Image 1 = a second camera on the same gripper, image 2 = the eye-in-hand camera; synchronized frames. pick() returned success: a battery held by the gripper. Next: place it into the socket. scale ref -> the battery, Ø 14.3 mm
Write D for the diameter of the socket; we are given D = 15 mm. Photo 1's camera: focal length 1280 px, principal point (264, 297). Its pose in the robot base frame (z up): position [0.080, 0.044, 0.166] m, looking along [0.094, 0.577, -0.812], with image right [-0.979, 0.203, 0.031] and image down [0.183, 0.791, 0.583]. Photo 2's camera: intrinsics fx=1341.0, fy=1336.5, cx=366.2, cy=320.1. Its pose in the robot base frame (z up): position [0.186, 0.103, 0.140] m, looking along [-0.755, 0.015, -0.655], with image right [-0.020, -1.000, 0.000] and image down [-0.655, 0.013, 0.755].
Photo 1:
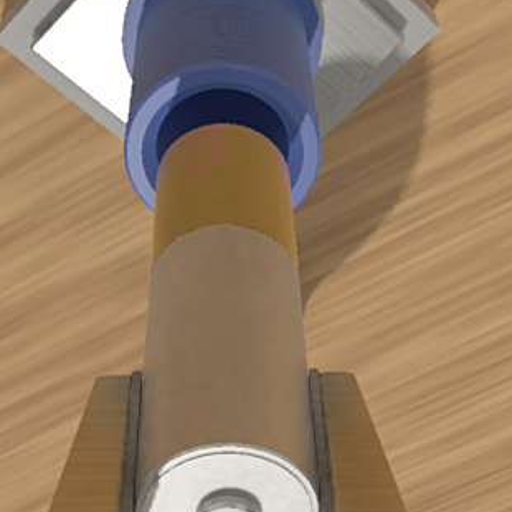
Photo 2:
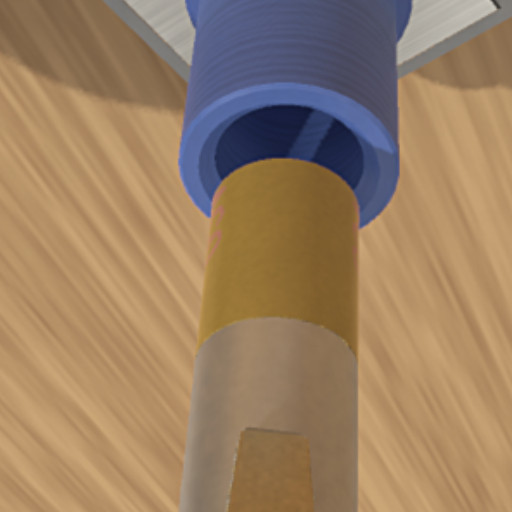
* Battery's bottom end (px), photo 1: (223, 181)
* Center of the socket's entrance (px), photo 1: (222, 155)
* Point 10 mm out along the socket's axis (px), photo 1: (223, 202)
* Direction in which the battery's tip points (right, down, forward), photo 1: [-0.03, -0.58, 0.81]
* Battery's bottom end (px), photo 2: (285, 210)
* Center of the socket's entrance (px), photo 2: (289, 172)
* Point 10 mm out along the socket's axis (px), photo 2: (285, 244)
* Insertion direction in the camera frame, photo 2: [0.00, -0.76, 0.66]
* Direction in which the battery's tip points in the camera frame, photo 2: [0.00, -0.76, 0.65]
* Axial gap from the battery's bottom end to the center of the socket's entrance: 5.4 mm
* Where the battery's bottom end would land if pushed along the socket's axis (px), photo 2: (288, 172)
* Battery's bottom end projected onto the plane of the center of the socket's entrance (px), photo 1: (222, 156)
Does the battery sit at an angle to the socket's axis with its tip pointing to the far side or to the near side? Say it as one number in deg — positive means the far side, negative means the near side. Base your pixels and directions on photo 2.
-0.1
